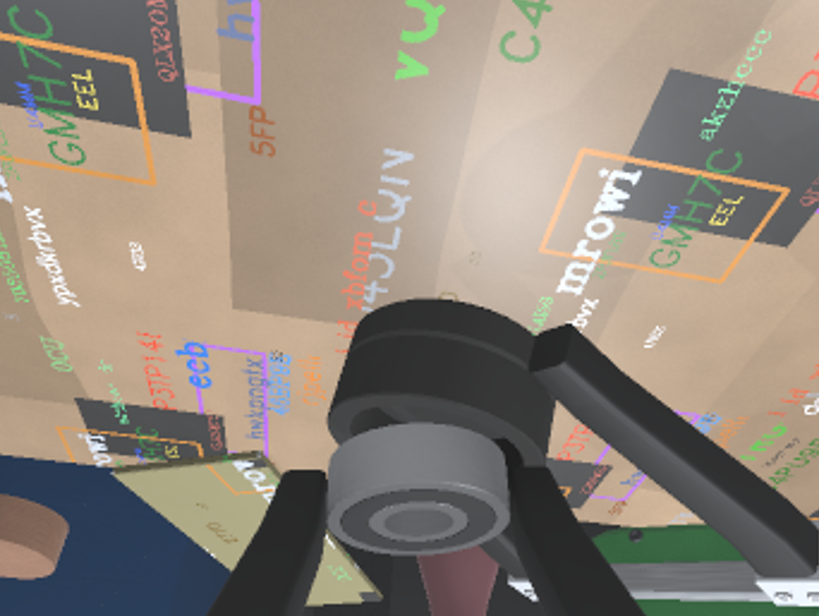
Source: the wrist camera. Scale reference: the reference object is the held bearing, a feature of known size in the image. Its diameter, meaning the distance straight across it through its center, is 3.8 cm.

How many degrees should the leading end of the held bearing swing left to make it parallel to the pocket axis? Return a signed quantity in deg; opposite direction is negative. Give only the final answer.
-13.8

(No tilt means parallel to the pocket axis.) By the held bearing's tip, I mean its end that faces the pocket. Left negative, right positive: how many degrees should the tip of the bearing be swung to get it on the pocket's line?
13.8°

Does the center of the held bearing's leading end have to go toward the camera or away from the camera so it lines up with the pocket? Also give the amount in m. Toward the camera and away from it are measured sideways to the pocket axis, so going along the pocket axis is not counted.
0.0017 m away

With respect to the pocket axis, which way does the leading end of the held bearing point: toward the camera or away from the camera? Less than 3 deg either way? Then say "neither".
away

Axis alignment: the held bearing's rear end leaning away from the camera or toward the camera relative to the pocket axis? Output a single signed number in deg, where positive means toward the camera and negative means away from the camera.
6.8

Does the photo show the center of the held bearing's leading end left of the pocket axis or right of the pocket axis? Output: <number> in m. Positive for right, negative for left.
-0.0026

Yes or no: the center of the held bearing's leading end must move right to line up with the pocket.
yes
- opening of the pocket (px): (434, 450)
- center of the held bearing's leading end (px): (417, 468)
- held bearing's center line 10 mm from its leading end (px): (418, 511)
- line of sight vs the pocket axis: 66.8 deg
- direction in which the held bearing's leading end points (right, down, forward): [-0.04, -0.86, 0.50]
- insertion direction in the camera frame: [0.21, -0.89, 0.41]
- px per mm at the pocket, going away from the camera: 1.8
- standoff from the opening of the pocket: 0.0057 m
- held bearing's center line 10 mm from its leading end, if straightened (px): (406, 512)
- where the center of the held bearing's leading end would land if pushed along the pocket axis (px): (423, 445)
